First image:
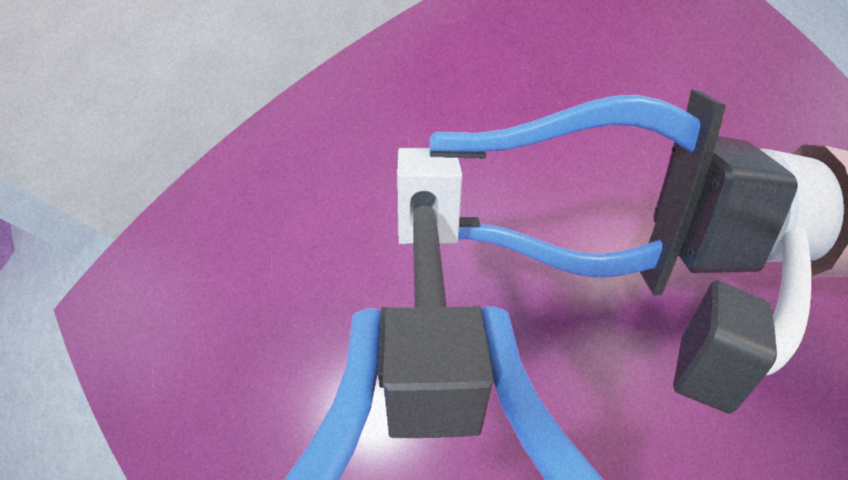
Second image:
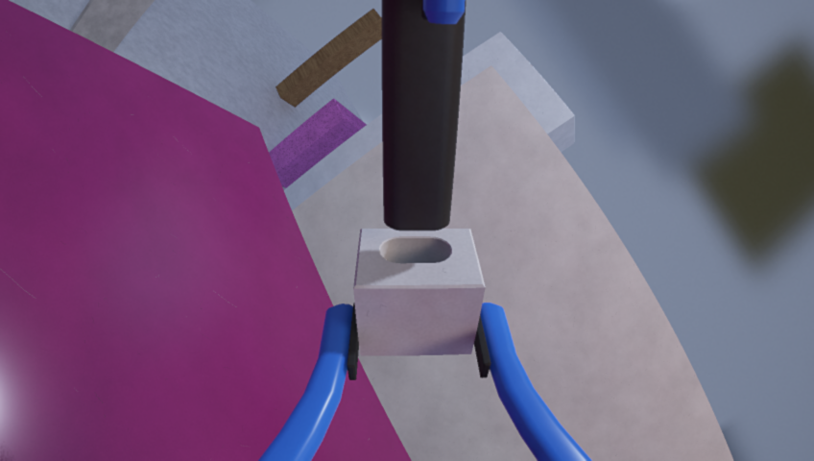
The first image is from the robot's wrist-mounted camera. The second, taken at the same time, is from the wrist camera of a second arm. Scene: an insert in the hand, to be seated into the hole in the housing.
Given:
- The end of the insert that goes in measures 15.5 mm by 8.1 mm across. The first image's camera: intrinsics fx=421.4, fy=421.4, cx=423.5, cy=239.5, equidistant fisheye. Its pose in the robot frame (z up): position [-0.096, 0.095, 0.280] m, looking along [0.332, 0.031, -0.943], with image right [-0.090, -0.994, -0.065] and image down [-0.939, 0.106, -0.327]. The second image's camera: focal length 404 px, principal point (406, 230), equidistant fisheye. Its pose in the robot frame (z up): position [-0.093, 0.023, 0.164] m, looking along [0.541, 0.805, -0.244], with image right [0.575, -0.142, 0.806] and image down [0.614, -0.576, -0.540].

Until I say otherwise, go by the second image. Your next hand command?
It's lined up and straight, so slide it straight in.

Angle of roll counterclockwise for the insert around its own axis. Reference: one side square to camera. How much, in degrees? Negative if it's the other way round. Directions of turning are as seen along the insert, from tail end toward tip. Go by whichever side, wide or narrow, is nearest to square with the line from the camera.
3.7
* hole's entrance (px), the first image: (423, 212)
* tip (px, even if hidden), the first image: (424, 223)
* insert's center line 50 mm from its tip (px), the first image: (431, 326)
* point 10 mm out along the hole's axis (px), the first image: (424, 226)
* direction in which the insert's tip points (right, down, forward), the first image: [-0.03, -0.56, 0.83]
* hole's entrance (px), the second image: (415, 249)
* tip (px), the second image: (416, 223)
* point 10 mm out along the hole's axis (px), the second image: (417, 215)
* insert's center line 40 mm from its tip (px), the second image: (422, 49)
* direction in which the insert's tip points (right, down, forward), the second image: [-0.02, 0.81, 0.58]
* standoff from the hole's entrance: 8 mm
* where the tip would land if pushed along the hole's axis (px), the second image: (415, 249)
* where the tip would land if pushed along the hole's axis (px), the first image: (423, 212)
